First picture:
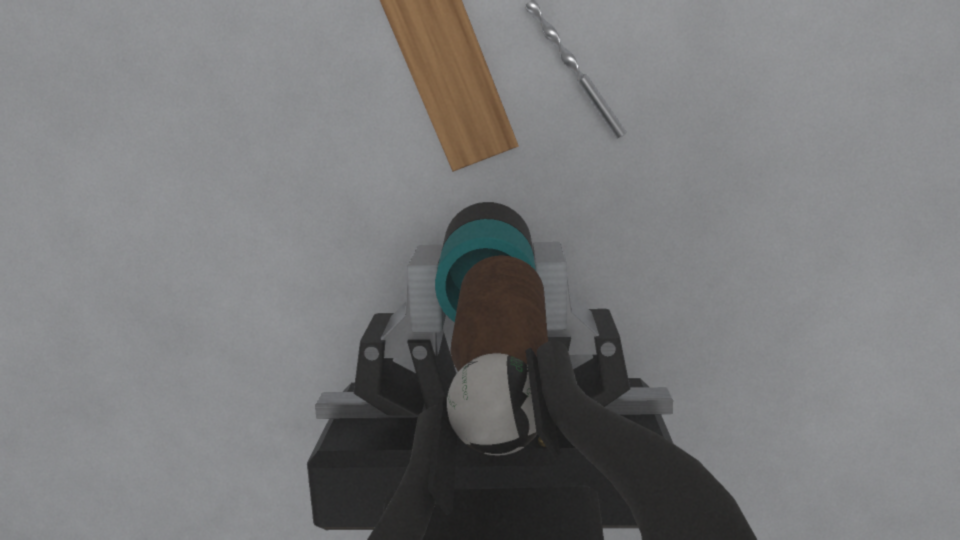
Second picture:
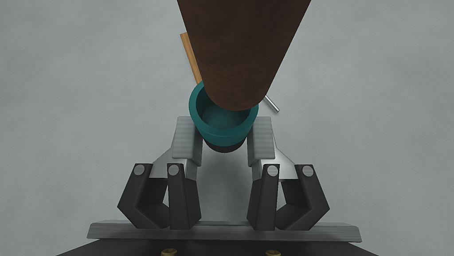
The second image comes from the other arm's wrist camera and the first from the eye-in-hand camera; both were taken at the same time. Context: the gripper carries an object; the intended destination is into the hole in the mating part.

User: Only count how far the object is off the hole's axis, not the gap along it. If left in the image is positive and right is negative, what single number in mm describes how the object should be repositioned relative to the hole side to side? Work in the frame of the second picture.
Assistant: +4.4 mm

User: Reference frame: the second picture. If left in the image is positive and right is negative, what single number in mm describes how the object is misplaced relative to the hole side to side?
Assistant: -4.4 mm

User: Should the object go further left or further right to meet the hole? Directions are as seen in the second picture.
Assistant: left

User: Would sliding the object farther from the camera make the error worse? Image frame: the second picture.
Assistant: Yes

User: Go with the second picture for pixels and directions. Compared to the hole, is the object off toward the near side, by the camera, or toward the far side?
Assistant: Toward the far side, 2.5 mm.

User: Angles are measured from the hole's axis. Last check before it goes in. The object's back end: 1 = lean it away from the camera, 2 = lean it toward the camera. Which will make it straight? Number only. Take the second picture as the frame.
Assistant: 1
